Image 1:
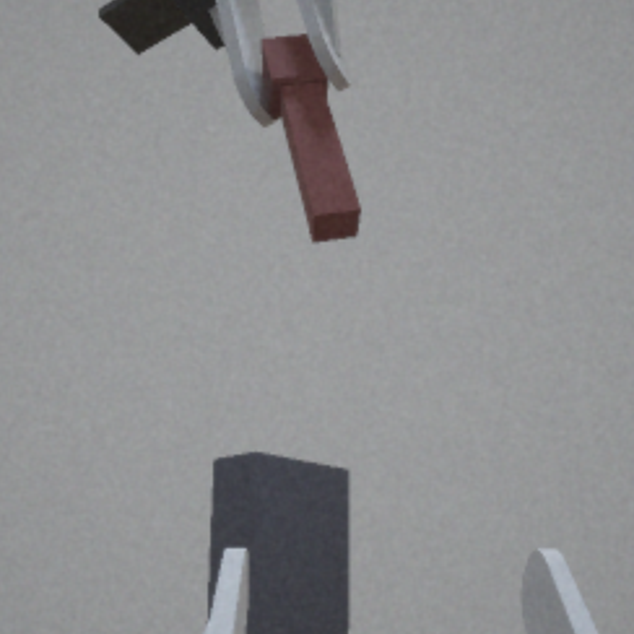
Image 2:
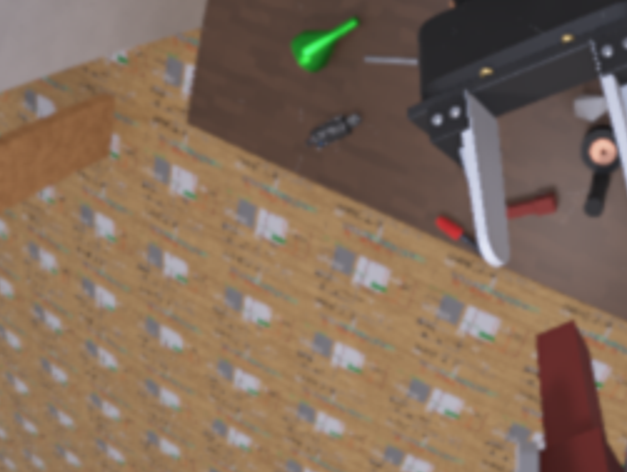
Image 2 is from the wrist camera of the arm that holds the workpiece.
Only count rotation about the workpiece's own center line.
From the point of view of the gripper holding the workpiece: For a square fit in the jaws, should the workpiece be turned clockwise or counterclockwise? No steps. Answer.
clockwise

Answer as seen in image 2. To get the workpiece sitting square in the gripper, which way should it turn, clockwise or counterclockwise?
clockwise

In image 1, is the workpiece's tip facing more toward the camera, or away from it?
toward
